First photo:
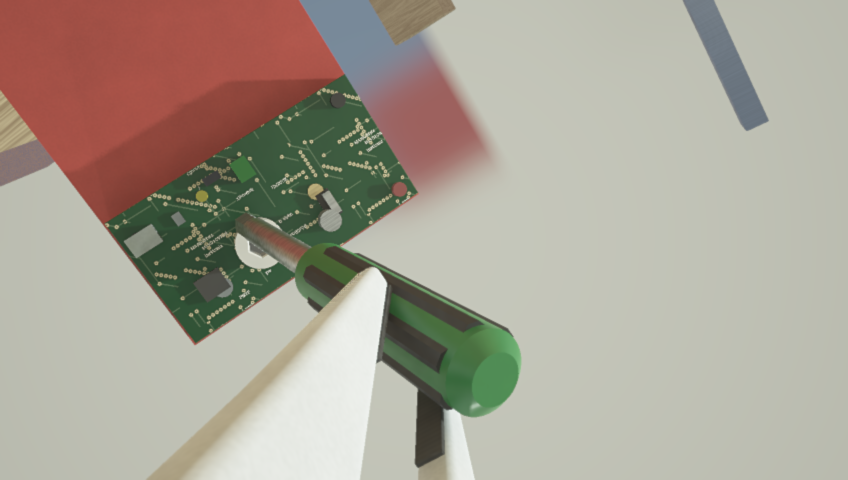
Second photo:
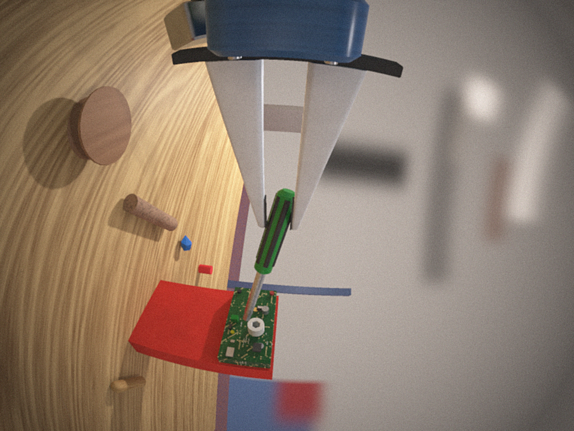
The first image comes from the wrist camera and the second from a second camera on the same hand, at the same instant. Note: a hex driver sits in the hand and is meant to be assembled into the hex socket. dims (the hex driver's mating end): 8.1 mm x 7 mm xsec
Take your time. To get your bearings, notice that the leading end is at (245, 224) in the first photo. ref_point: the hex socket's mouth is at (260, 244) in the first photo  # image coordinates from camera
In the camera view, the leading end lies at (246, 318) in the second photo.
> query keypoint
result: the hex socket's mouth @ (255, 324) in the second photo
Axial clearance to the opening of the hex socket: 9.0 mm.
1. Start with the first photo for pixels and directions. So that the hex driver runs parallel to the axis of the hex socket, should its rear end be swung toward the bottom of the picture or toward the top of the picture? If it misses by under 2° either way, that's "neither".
up

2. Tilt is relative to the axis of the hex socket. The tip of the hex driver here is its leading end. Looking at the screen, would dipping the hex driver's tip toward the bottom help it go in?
Yes

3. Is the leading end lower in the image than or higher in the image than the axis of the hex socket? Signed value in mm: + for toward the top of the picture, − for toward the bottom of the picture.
+7.7

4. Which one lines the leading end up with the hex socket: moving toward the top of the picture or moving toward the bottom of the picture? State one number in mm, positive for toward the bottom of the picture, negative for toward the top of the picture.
+7.7

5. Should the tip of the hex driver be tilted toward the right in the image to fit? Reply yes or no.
yes

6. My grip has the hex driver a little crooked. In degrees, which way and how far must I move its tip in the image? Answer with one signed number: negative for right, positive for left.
-15°
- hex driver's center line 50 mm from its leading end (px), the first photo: (301, 259)
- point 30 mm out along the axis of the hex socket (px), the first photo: (266, 254)
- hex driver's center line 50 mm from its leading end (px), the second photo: (258, 281)
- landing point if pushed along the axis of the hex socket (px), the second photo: (246, 323)
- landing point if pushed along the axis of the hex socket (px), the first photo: (244, 222)
